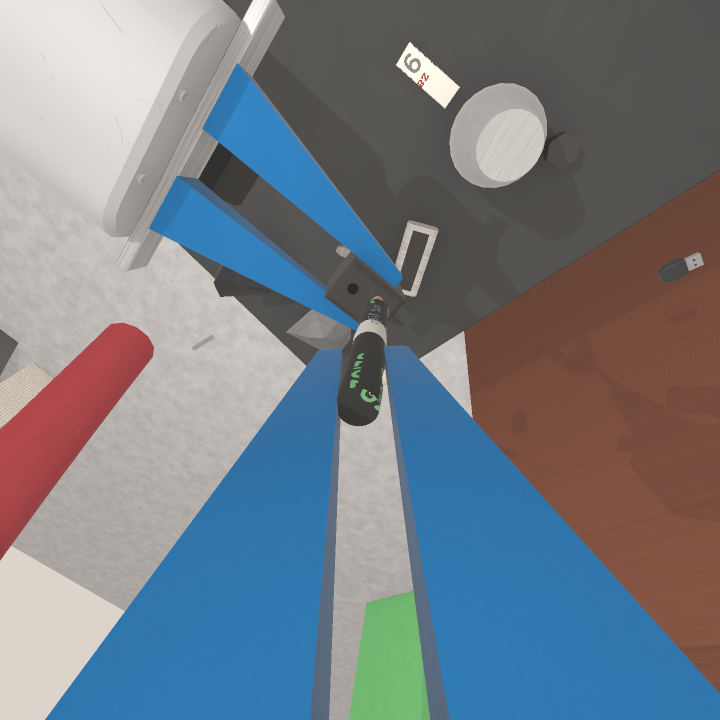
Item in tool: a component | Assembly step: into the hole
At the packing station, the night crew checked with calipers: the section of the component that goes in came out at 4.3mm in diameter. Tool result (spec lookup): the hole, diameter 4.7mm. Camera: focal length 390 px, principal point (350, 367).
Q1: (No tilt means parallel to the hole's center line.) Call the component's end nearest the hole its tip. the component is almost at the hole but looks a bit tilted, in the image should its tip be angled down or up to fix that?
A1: its tip should be angled up.
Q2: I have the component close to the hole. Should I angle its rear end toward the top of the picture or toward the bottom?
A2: Bottom
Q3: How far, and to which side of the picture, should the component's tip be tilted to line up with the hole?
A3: 6° to the left
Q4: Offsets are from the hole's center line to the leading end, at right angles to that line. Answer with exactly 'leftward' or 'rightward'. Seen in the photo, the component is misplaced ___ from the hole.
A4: rightward
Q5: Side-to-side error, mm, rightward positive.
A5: 10 mm
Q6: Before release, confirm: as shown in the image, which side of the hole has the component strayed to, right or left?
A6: Right
